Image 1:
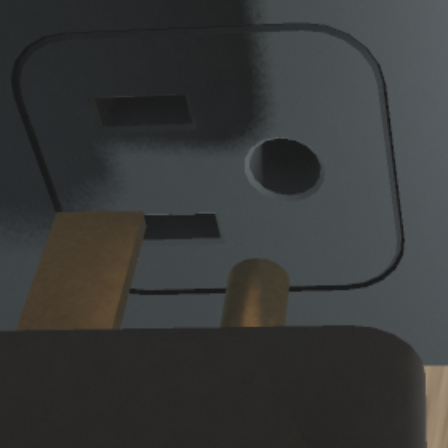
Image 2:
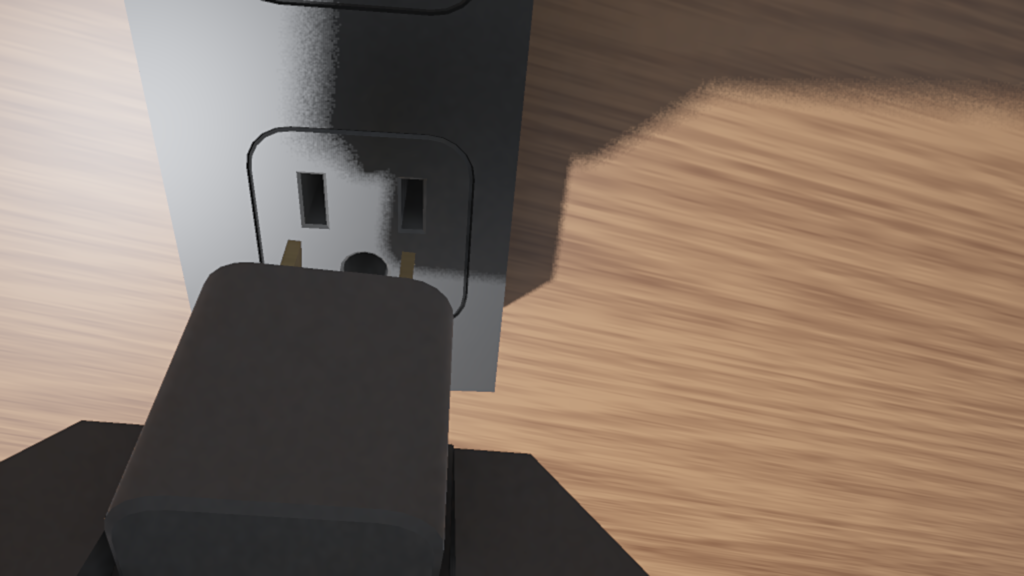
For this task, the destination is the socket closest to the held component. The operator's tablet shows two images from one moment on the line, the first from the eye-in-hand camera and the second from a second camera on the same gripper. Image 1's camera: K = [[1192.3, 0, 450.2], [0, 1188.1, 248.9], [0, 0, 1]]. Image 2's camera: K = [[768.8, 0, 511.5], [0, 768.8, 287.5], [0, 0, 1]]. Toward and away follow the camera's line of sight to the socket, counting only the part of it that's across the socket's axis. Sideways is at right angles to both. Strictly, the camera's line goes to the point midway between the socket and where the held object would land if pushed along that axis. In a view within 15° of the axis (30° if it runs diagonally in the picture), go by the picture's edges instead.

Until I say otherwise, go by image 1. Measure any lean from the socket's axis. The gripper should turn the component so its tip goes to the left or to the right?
So the tip goes to the right.
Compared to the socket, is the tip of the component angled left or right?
Left.
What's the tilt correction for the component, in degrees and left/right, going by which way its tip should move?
3° right
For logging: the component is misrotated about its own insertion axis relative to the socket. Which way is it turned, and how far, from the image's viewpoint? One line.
clockwise 4 degrees
